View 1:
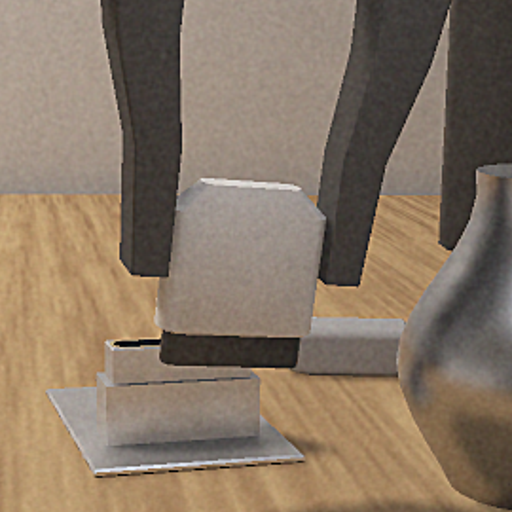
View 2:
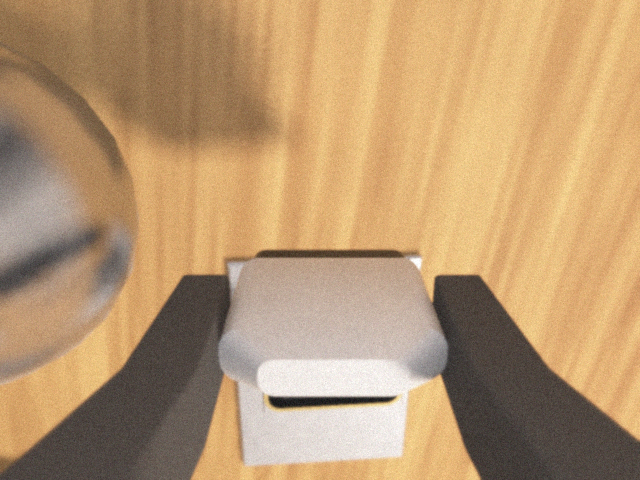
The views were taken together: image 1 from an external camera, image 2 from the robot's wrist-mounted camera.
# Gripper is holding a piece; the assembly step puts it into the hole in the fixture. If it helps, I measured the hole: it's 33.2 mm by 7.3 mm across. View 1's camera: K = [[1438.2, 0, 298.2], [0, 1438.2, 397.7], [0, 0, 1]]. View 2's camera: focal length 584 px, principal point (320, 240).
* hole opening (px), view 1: (178, 341)
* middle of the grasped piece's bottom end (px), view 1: (228, 362)
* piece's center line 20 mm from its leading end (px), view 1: (239, 278)
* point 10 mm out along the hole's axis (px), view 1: (178, 303)
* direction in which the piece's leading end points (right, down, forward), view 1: [-0.13, 0.94, 0.33]
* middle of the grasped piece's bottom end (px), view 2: (329, 263)
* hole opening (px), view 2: (333, 395)
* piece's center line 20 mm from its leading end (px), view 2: (331, 308)
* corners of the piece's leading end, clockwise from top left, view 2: (253, 249), (405, 249), (404, 276), (254, 276)
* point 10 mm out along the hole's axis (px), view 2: (338, 424)
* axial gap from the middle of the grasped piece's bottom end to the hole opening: 4.3 mm
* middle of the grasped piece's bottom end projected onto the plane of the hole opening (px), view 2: (327, 253)
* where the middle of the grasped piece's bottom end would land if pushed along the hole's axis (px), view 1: (228, 380)
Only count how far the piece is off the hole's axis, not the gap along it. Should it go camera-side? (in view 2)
No.
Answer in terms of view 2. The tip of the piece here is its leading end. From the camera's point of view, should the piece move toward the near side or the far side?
Toward the far side.
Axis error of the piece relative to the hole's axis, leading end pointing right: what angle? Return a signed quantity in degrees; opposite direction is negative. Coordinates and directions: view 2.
+4
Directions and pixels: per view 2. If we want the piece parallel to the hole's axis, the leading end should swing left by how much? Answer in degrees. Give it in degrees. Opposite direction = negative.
+4
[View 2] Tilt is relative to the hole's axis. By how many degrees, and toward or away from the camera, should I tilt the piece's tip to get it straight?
6 degrees, toward the camera.
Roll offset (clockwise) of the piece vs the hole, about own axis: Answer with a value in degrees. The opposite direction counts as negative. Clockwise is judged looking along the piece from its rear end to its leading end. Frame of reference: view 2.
0
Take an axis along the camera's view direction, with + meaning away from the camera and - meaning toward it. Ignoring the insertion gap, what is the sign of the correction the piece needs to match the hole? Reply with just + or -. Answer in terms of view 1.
+
